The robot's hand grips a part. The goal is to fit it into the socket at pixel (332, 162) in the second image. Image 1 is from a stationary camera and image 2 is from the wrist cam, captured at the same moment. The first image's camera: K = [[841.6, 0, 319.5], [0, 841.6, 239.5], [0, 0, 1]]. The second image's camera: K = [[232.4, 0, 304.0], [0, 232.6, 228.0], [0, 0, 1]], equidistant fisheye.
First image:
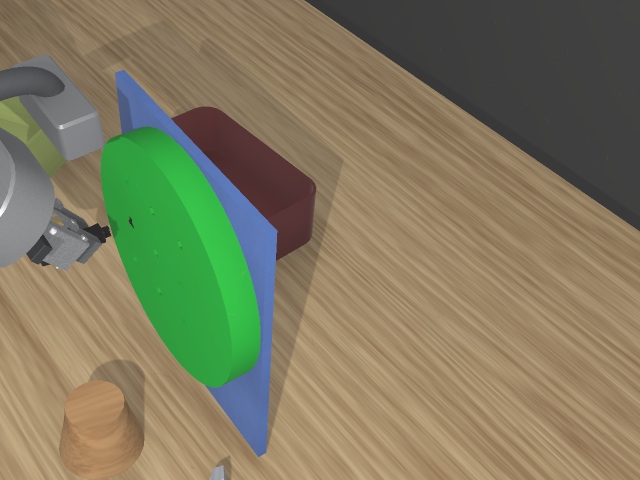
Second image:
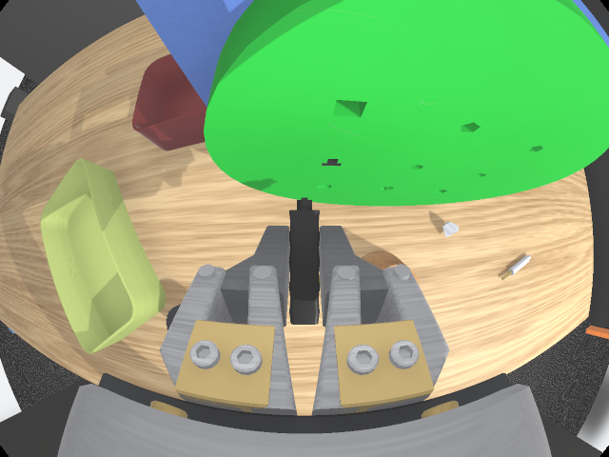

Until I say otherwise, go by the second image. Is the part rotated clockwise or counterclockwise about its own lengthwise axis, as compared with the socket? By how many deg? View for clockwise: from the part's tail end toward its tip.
Can't tell exactly from this view: probably between 23° clockwise and 7° counterclockwise. I'd look again from closer, or from another side.
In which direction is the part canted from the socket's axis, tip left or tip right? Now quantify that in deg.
0°
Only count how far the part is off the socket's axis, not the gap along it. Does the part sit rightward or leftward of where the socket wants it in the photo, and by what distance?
Leftward, 9.8 mm
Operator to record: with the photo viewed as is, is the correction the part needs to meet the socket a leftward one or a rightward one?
Rightward
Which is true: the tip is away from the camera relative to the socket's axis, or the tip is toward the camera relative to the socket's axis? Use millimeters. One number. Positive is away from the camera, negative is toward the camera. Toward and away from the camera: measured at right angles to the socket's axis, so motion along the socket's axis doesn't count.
8.6
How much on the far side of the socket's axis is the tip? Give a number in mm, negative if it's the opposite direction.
8.6
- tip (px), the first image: [108, 229]
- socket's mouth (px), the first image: [130, 221]
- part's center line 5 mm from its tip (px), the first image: [101, 232]
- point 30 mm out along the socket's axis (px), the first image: [84, 239]
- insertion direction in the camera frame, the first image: [0.81, -0.36, 0.46]
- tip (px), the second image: [304, 199]
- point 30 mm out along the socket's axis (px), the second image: [333, 252]
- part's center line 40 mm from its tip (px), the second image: [304, 309]
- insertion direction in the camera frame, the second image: [0.00, -1.00, 0.08]
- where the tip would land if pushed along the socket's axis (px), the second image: [304, 170]
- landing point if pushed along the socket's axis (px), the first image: [125, 223]
